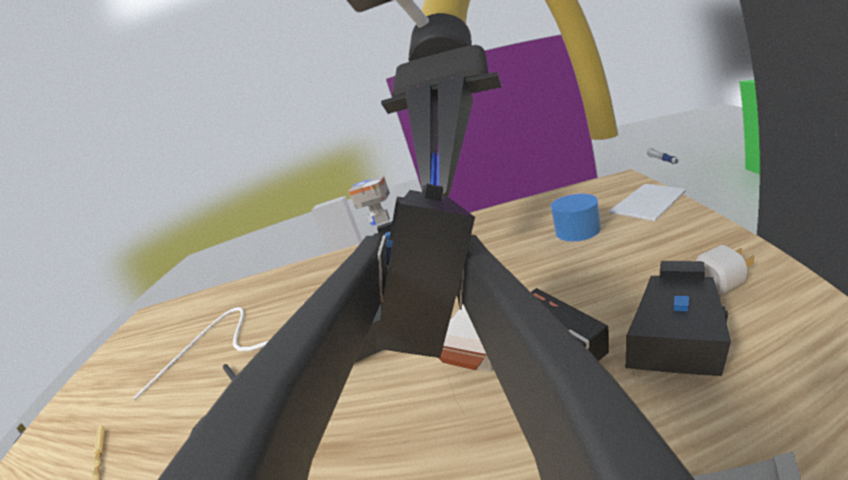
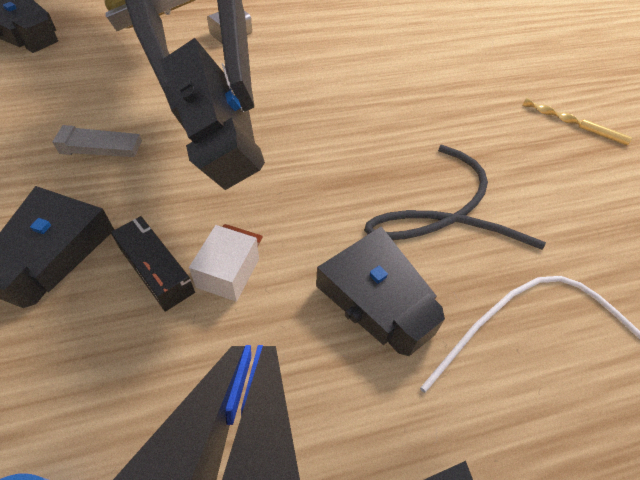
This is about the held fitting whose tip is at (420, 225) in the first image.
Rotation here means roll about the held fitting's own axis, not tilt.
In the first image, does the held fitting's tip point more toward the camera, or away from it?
away

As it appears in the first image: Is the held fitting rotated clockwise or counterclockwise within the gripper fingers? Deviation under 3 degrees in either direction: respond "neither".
clockwise

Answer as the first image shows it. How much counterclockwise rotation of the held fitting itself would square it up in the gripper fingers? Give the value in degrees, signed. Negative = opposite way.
+11
